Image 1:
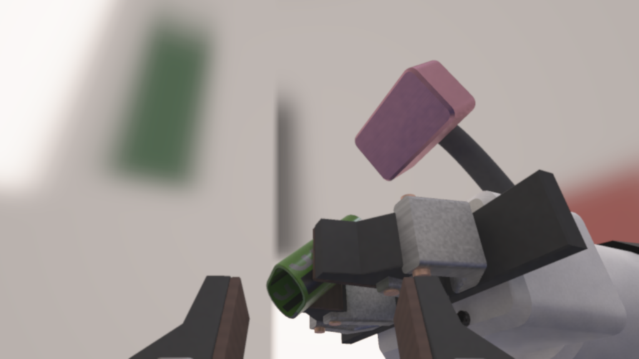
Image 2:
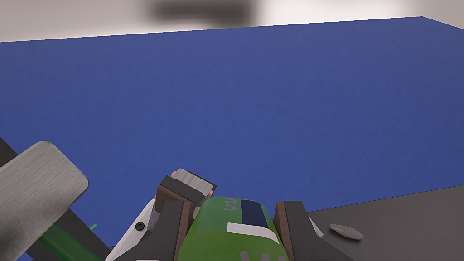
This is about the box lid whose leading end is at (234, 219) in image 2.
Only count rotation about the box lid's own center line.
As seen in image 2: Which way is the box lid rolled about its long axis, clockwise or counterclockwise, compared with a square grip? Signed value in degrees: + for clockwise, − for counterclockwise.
7
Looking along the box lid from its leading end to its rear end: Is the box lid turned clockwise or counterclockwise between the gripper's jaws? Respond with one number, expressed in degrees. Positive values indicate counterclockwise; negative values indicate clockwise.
7
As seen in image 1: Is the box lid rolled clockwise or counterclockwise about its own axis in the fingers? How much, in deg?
counterclockwise, 7 deg
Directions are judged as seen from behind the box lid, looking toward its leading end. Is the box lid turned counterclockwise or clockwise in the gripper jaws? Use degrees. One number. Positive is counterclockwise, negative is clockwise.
-7
